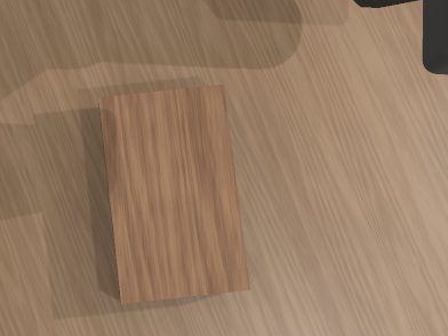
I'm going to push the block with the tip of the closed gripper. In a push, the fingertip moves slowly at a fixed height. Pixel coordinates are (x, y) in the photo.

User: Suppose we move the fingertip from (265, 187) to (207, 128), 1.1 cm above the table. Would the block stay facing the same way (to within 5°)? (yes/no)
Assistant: no
